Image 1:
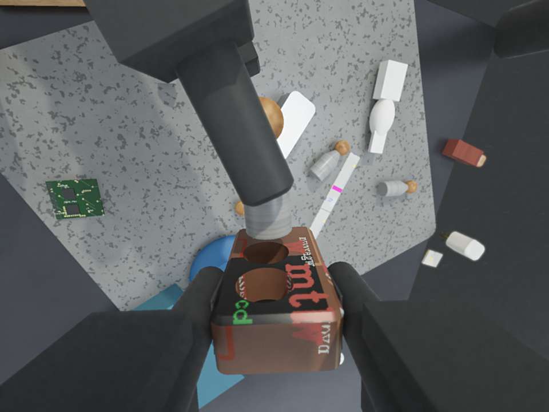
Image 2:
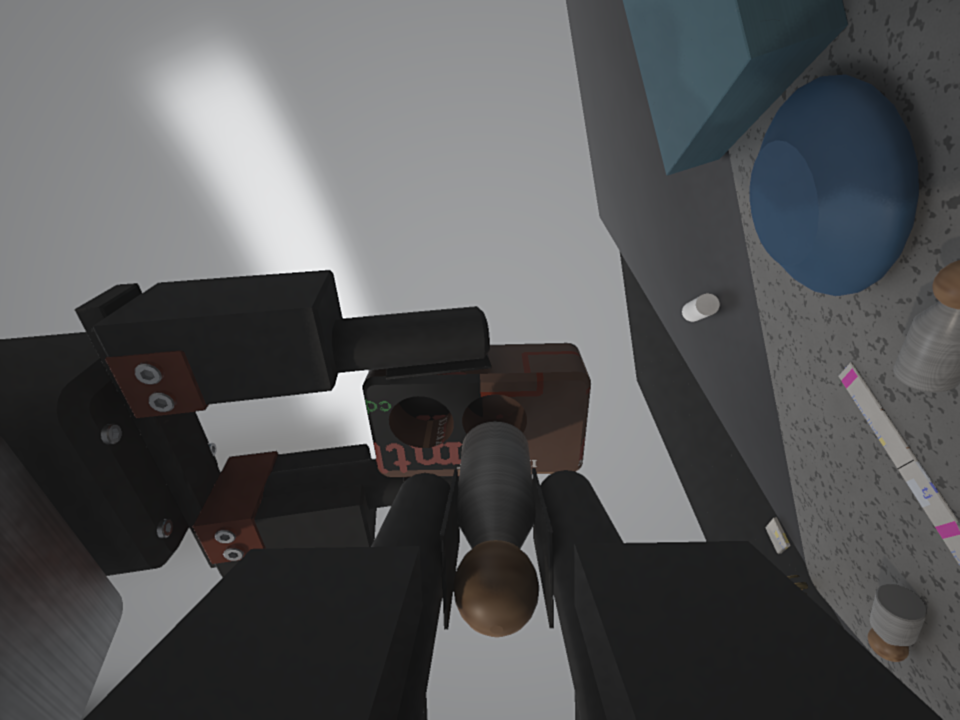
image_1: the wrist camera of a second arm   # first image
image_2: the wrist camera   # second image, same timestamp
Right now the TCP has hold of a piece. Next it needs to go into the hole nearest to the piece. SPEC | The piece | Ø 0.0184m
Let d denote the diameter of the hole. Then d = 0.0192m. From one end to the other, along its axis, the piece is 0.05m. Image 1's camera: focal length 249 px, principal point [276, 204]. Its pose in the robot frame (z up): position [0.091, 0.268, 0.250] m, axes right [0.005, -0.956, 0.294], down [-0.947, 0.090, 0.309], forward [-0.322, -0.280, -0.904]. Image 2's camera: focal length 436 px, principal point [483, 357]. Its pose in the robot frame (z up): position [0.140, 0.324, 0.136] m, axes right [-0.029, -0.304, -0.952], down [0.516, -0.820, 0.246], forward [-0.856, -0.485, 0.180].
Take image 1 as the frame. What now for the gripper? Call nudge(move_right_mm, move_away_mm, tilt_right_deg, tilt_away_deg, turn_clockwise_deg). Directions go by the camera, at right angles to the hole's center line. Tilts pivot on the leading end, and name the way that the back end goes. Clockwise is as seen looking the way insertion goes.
nudge(-1.7, 0.0, 2, 1, 0)
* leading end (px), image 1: [269, 230]
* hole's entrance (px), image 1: [265, 252]
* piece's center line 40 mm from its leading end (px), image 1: [261, 126]
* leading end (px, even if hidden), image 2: [495, 447]
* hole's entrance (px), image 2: [494, 421]
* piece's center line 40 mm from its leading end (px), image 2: [496, 579]
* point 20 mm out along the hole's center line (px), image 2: [495, 470]
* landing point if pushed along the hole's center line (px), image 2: [494, 426]
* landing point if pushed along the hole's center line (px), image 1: [270, 251]
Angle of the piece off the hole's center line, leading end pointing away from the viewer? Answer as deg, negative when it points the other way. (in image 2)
+2
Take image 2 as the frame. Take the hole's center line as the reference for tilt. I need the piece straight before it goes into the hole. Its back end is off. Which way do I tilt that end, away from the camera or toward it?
Away from the camera.
